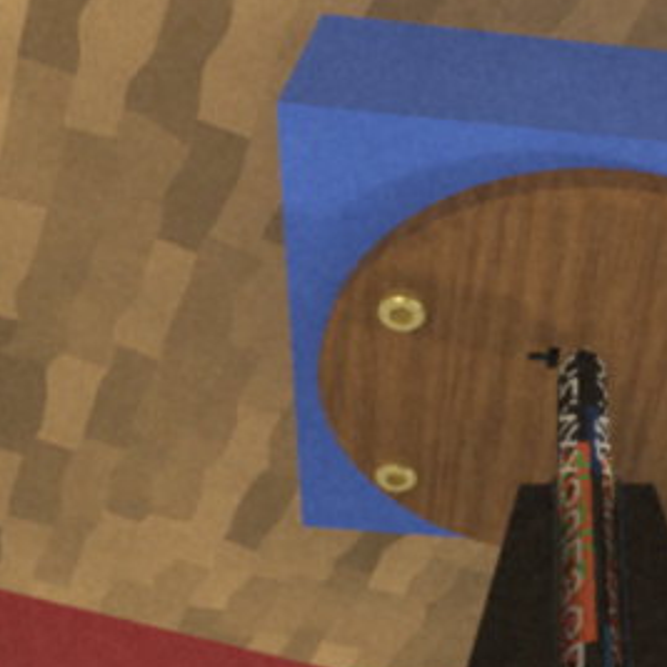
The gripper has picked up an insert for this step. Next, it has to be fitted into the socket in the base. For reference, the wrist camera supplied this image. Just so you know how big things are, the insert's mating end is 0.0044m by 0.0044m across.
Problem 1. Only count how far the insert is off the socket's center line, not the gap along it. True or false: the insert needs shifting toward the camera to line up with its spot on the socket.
False
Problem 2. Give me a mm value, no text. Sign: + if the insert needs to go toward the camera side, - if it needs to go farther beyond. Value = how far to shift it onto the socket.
-2.7
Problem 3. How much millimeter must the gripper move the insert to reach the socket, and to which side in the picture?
5.5 mm to the left
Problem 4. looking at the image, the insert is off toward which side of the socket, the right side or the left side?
the right side
